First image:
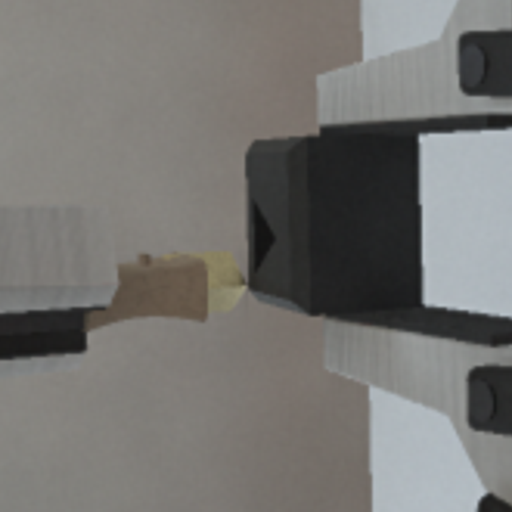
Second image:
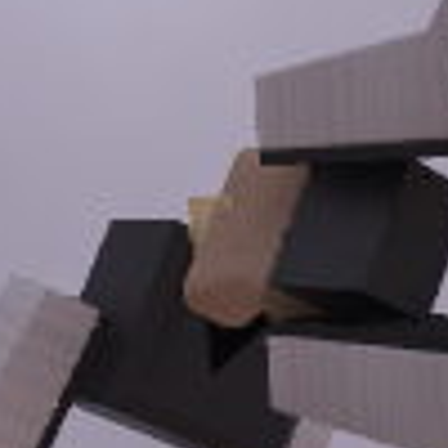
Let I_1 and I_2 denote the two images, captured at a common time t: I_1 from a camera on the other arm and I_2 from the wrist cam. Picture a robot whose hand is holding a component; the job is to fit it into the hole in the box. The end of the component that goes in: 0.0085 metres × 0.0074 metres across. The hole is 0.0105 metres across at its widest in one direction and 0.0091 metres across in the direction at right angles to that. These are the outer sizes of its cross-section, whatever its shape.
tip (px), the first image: (236, 282)
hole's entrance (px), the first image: (261, 236)
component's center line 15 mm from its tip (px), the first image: (128, 289)
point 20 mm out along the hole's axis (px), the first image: (110, 244)
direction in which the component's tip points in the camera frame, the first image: [0.90, -0.02, 0.44]
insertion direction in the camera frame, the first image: [0.90, -0.02, 0.44]
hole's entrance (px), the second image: (231, 322)
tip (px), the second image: (211, 236)
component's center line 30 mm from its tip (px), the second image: (371, 239)
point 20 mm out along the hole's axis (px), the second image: (333, 333)
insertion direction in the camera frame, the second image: [-0.57, 0.04, 0.82]
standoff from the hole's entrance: 1.3 mm
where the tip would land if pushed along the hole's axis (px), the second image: (205, 236)
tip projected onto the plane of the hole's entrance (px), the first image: (245, 281)

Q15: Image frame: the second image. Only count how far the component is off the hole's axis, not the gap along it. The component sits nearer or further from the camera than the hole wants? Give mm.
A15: Nearer, 3.9 mm.

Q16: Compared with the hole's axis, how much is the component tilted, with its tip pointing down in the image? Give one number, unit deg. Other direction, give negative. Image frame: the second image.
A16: 0
